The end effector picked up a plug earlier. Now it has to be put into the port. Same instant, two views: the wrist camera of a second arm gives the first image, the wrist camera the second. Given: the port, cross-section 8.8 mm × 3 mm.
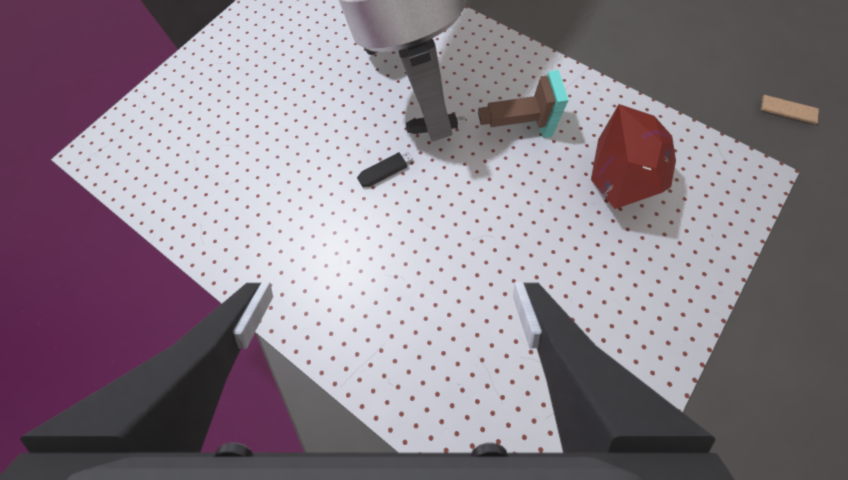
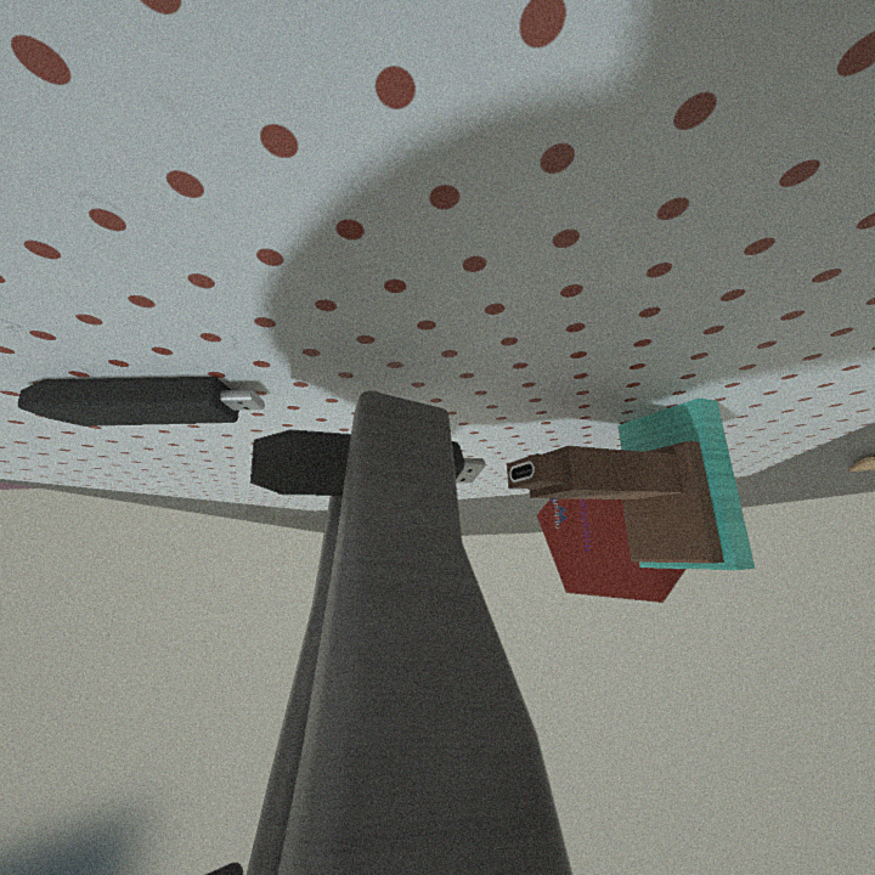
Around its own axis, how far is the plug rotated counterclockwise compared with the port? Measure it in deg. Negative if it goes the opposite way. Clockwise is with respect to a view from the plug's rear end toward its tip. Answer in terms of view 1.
24

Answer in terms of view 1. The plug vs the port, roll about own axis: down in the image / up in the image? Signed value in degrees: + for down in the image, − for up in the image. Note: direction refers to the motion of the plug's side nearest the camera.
-24

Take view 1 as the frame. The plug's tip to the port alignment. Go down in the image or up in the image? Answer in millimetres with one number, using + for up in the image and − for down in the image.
1

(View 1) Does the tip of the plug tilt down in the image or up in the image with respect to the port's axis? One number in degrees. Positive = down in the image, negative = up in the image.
0

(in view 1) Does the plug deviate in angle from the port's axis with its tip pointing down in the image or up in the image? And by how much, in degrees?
0°
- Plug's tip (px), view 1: [465, 119]
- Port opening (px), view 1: [479, 116]
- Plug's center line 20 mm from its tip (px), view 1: [440, 122]
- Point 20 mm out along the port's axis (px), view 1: [455, 120]
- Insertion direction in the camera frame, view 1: [0.99, -0.14, 0.01]
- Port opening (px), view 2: [521, 471]
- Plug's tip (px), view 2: [477, 471]
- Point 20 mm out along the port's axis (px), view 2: [447, 468]
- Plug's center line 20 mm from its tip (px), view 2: [396, 467]
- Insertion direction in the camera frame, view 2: [0.91, 0.07, 0.41]
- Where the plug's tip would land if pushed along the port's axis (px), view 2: [519, 473]
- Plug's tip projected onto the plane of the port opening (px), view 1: [479, 117]

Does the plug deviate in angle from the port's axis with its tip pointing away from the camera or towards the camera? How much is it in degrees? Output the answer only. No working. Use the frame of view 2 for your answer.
0°

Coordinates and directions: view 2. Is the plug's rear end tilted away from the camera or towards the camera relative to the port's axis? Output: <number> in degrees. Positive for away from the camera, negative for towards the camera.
0
